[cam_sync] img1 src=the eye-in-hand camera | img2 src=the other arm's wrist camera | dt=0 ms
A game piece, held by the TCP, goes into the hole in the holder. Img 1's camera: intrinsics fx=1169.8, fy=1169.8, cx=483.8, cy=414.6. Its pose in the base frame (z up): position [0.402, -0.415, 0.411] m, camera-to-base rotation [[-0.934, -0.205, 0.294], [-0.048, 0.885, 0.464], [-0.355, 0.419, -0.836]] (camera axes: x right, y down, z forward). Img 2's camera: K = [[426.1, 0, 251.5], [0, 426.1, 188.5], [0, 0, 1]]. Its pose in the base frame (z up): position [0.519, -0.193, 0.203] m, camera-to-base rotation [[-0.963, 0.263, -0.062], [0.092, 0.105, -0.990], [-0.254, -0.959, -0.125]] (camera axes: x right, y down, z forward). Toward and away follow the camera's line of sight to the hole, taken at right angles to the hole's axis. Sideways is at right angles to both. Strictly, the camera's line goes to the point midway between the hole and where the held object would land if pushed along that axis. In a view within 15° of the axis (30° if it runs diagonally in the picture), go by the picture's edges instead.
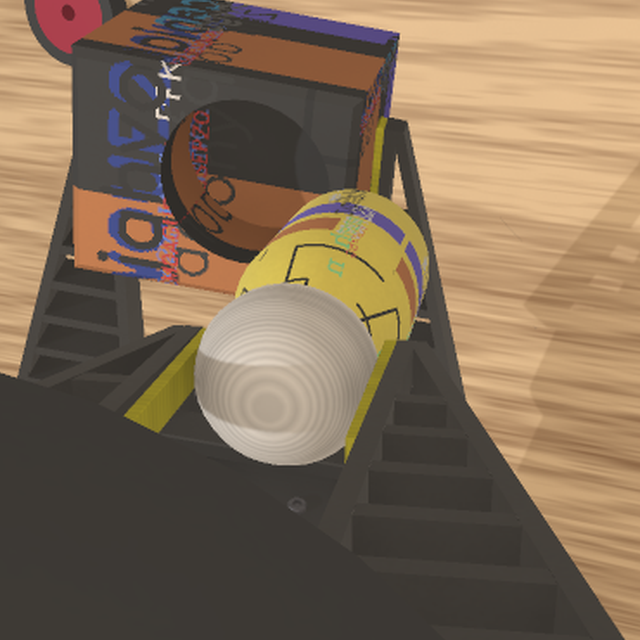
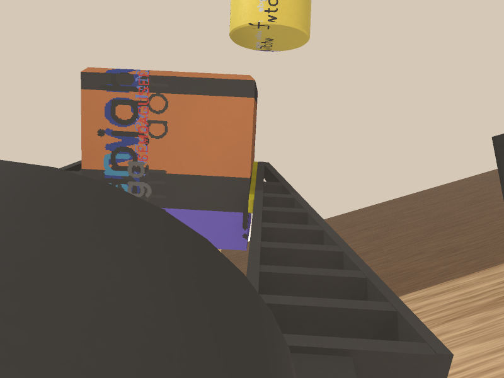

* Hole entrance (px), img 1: [245, 184]
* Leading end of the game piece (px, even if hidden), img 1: [354, 264]
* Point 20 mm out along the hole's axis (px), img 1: [217, 223]
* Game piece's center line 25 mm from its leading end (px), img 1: [331, 303]
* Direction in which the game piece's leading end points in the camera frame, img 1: [0.05, -0.37, 0.93]
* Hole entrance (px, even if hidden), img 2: [201, 79]
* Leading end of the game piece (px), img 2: [269, 39]
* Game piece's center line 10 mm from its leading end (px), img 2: [270, 9]
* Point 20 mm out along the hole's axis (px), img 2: [202, 21]
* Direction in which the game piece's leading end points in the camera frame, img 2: [-0.04, 1.00, 0.00]
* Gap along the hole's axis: 14.0 mm
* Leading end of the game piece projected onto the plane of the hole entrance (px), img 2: [267, 81]
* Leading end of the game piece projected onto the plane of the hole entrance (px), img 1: [366, 235]
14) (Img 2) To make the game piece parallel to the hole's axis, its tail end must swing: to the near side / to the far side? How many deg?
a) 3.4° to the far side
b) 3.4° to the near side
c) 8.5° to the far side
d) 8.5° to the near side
d
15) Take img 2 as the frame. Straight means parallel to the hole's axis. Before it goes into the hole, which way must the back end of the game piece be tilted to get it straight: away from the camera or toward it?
The back end must be tilted 8.5° toward the camera.
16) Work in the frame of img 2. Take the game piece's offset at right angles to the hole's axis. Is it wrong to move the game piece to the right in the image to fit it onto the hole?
Yes
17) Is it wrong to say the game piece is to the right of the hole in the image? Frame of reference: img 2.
No
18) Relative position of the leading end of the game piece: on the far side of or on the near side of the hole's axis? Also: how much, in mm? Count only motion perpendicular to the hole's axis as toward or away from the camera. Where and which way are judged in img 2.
Near side, 7.5 mm
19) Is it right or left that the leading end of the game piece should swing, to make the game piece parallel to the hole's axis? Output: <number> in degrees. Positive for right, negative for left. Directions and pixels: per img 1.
-3.8
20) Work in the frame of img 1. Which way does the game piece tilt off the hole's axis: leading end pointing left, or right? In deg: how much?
Right, 3.8°
